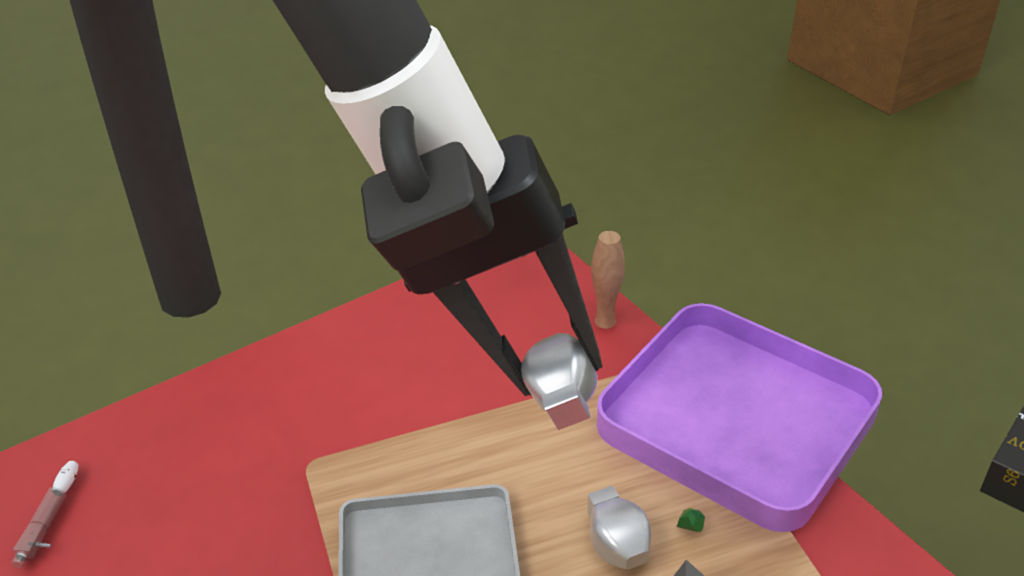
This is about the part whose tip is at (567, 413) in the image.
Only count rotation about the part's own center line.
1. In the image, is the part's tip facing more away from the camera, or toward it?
toward
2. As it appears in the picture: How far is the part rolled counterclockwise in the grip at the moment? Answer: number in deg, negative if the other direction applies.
0
